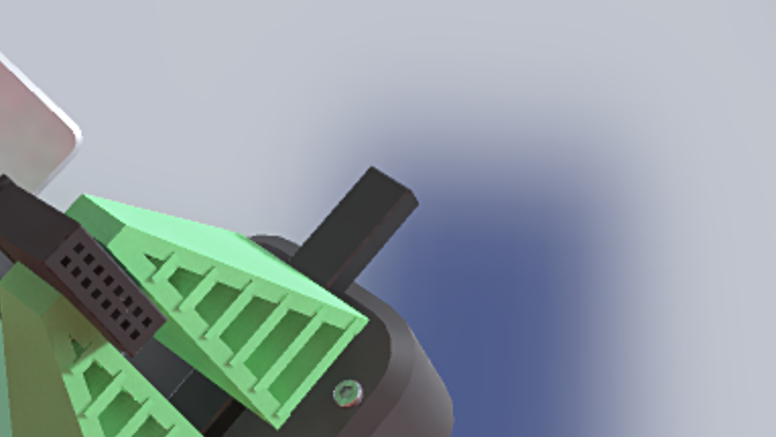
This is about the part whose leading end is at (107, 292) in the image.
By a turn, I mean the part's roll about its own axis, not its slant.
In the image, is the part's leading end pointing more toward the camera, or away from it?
Toward
